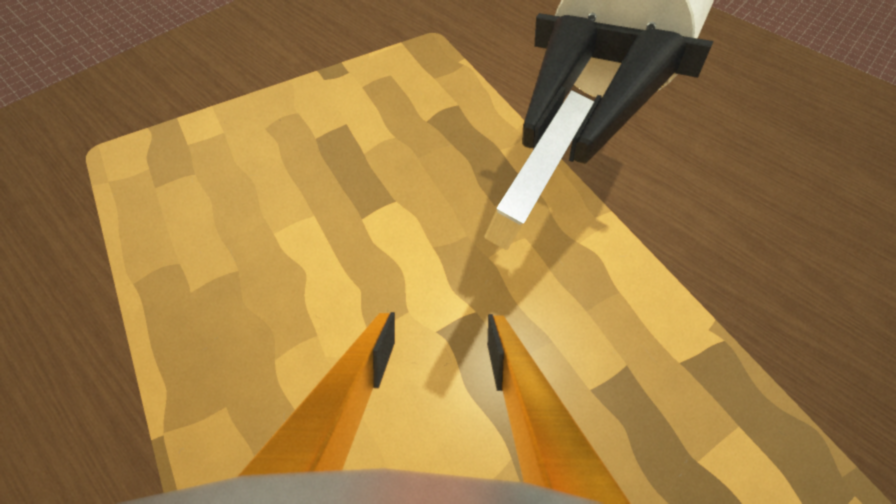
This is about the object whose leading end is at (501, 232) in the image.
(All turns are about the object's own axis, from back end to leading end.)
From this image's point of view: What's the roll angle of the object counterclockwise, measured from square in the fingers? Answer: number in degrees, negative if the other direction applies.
-16
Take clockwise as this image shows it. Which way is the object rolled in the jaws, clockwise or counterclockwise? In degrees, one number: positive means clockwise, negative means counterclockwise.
+16
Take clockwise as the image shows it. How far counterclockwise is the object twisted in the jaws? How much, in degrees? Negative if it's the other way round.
-16
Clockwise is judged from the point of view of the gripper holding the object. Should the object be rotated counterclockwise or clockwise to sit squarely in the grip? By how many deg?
clockwise, 16°
